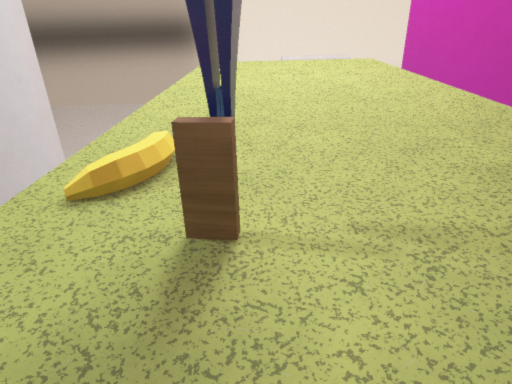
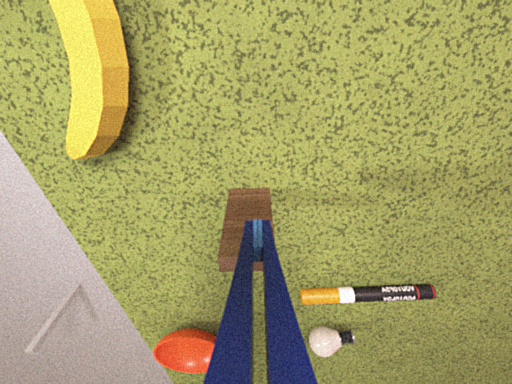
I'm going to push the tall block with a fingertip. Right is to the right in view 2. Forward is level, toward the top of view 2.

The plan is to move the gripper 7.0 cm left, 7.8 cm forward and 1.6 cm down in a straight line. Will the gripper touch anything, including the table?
No.
